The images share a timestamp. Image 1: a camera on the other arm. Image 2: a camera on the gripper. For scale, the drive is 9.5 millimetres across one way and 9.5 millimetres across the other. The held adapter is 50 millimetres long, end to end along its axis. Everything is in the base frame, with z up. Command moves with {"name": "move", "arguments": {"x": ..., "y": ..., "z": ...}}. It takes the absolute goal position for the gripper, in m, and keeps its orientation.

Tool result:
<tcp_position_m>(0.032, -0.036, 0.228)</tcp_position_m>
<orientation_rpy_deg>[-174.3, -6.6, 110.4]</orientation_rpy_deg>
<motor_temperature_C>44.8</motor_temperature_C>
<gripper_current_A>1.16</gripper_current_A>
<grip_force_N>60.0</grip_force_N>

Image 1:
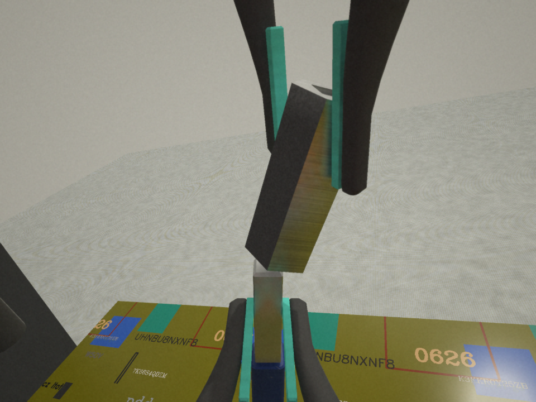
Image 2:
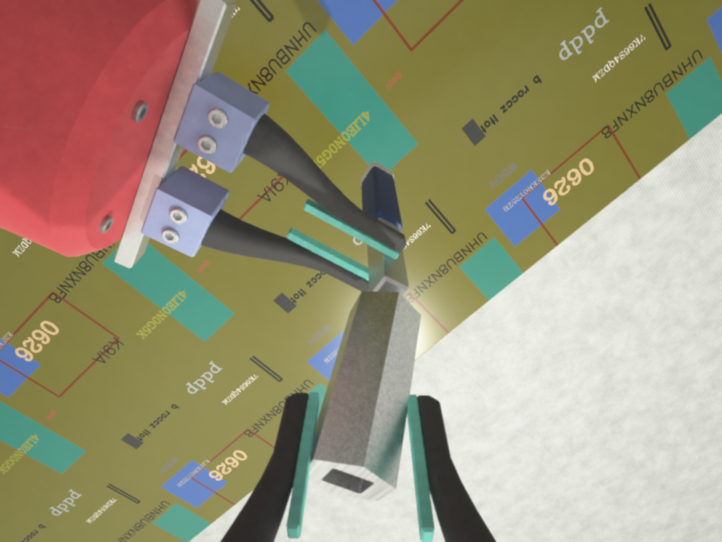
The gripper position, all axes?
(0.032, -0.036, 0.228)
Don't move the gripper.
{"name": "move", "arguments": {"x": 0.032, "y": -0.036, "z": 0.228}}
